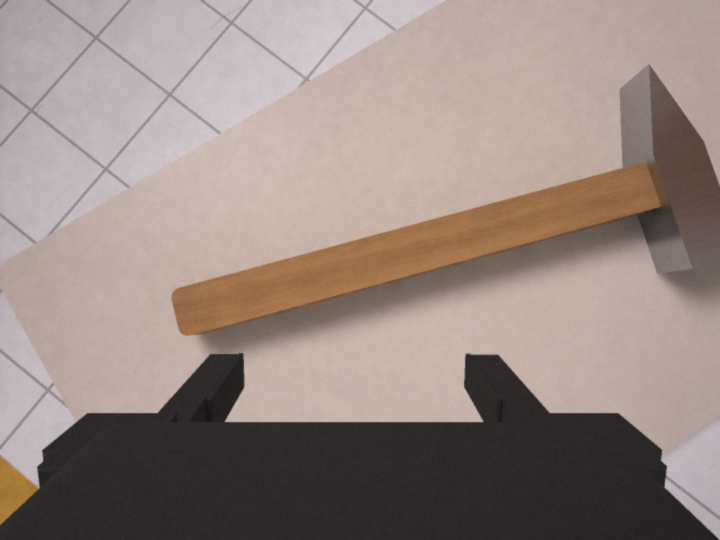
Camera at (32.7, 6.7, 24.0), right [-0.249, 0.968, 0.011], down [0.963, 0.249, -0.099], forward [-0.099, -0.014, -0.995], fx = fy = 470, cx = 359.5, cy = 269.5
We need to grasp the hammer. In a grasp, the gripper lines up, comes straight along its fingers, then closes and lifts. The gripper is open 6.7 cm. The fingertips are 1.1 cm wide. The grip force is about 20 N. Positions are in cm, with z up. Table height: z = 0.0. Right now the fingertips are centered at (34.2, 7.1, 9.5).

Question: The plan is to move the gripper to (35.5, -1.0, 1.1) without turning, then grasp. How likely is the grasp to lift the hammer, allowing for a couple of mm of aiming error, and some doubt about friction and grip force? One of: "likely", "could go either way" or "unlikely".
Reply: unlikely

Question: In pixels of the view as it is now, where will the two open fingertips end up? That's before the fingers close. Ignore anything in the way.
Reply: (115, 332) and (254, 332)
